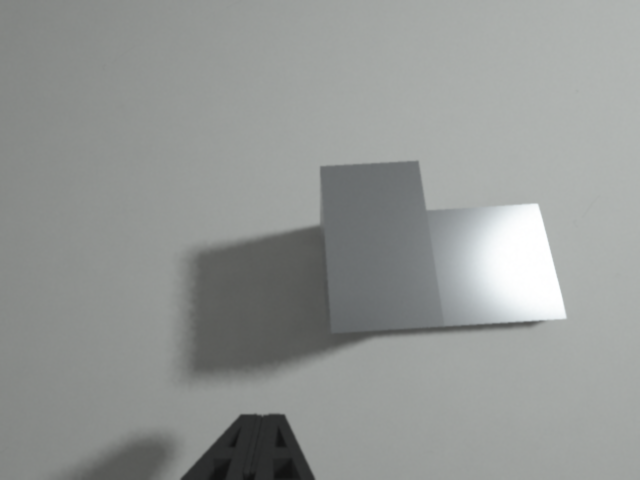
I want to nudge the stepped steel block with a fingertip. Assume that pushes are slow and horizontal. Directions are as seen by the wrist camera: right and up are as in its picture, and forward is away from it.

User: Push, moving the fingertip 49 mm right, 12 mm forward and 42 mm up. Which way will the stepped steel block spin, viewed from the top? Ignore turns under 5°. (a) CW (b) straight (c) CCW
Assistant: b

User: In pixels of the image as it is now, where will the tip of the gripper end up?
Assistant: [418, 275]

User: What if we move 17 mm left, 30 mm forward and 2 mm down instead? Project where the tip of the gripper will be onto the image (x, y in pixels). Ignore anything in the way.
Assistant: [231, 386]

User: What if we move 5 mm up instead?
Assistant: [263, 409]
